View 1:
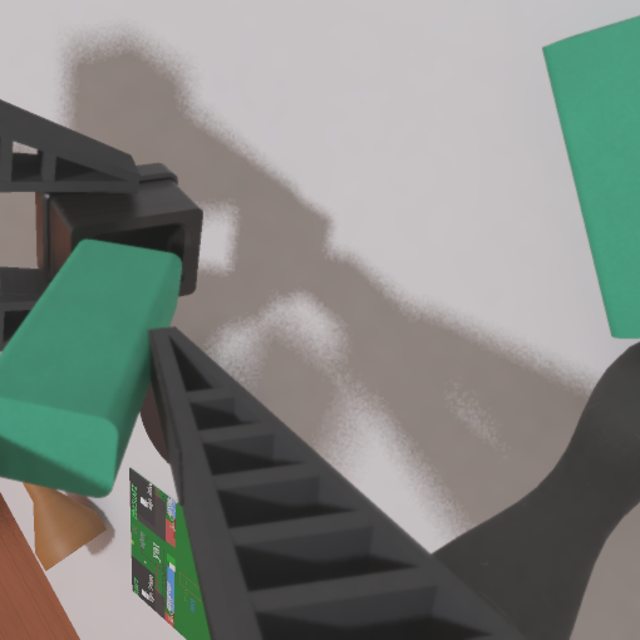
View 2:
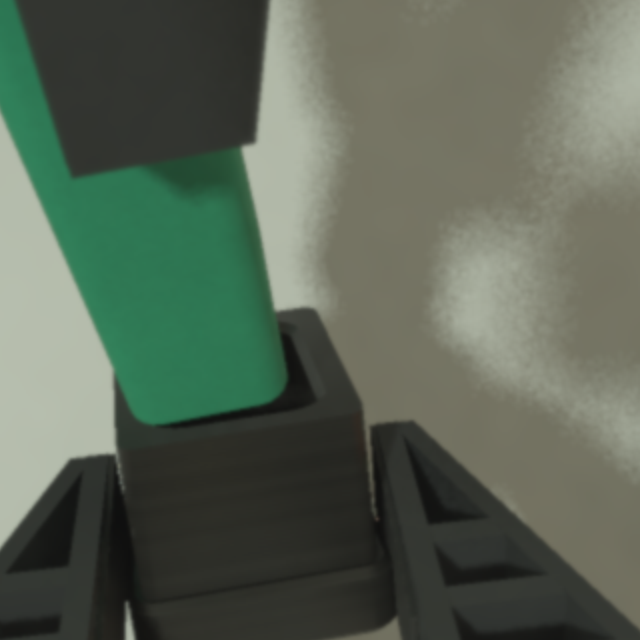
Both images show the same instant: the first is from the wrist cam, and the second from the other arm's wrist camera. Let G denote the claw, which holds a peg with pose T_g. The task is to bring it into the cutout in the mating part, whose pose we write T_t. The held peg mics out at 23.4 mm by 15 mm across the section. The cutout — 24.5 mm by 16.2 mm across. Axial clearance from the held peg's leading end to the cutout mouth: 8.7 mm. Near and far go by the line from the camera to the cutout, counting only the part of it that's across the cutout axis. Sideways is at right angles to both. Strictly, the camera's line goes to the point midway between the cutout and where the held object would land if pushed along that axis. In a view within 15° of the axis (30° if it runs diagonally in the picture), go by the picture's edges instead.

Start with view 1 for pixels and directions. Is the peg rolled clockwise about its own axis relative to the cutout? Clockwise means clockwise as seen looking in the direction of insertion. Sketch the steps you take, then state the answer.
Across its tip, its midline runs from (75, 268) to (179, 286)
Matched to the cutout, that would run from (75, 271) to (179, 283)
So it's rolled about 3° clockwise
Answer: yes

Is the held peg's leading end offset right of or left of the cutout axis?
left

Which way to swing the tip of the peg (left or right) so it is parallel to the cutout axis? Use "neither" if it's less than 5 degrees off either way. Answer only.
left

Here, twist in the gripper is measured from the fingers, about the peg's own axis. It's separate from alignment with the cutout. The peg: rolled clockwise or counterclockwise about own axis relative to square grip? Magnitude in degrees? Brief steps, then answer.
Across its tip, its midline runs from (75, 268) to (179, 286)
Square in the fingers, that would run from (75, 276) to (179, 278)
So it's rolled about 10° clockwise
Answer: clockwise, 10 degrees

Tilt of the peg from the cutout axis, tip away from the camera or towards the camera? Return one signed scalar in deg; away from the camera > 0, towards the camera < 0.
26

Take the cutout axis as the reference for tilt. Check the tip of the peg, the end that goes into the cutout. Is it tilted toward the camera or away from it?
Away from it

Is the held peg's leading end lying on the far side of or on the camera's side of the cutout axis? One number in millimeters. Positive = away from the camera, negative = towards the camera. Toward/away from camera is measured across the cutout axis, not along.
-5.2

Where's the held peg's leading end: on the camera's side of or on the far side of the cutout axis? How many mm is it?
camera's side, 5.2 mm
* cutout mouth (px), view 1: (137, 262)
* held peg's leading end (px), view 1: (126, 277)
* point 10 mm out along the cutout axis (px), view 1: (154, 284)
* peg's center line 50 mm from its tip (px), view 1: (61, 403)
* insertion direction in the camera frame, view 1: [-0.37, -0.51, 0.78]
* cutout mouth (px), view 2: (226, 369)
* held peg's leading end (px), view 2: (197, 314)
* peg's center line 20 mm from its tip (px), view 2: (154, 178)
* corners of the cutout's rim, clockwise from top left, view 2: (145, 341), (286, 320), (321, 402), (154, 429)
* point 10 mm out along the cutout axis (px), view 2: (214, 279)
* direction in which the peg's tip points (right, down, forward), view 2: [0.09, 0.55, 0.83]
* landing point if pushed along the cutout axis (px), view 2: (209, 395)
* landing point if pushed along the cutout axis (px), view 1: (112, 258)

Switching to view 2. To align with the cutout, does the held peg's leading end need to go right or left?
right

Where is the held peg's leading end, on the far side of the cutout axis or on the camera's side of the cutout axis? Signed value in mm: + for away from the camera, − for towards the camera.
-6.1

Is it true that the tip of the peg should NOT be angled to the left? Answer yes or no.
no

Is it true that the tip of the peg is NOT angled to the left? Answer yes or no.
yes
